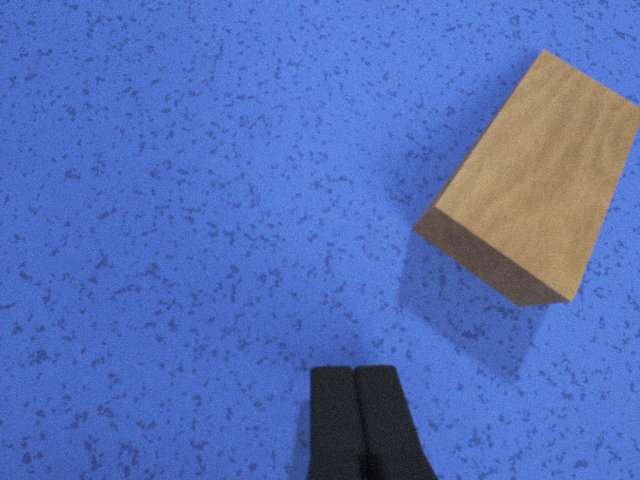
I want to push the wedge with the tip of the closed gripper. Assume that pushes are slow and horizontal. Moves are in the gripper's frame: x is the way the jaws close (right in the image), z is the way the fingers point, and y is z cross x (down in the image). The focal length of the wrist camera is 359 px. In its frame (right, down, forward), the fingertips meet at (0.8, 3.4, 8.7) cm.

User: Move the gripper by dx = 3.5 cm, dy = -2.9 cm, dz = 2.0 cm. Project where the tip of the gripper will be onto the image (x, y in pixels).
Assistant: (478, 238)

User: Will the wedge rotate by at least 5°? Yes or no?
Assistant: No

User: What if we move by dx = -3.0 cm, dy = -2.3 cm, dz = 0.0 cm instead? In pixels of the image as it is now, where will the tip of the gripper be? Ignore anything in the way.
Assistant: (220, 299)

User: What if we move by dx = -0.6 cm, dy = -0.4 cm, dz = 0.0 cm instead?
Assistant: (327, 368)

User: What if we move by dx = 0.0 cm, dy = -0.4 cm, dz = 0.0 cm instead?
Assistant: (352, 368)

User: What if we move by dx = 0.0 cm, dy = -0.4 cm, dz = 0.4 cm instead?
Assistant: (351, 359)
